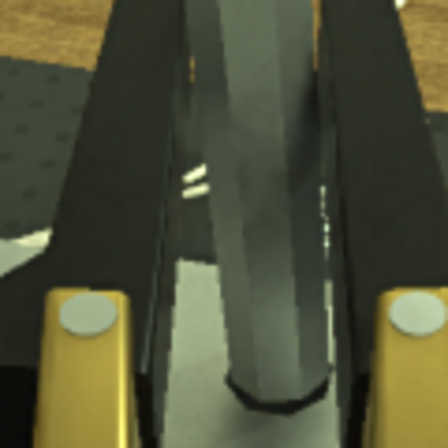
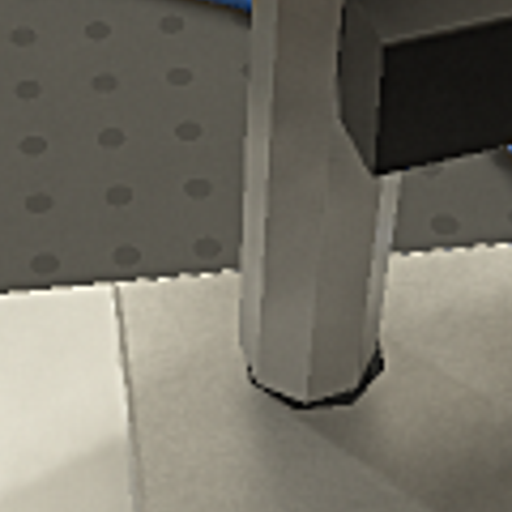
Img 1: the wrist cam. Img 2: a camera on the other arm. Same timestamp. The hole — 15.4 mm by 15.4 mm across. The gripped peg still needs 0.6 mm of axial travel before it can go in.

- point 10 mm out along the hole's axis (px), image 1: [280, 331]
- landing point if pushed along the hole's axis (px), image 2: [307, 353]
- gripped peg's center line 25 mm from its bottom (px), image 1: [271, 254]

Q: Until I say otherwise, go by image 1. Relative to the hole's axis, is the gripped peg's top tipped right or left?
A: left
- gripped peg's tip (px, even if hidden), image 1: [280, 368]

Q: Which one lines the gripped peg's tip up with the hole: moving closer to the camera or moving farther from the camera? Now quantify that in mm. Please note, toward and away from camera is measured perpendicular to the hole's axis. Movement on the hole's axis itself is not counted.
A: 0.8 mm closer

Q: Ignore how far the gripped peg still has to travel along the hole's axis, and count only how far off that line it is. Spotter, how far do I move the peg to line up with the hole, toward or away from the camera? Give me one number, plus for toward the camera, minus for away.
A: +0.8 mm
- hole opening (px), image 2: [313, 353]
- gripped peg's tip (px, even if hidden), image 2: [307, 350]
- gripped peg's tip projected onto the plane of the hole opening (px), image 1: [280, 370]
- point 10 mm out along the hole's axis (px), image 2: [316, 298]
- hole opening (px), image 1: [279, 374]

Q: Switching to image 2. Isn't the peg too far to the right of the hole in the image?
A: No

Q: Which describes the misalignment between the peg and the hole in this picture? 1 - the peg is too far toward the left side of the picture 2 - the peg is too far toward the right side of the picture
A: 1
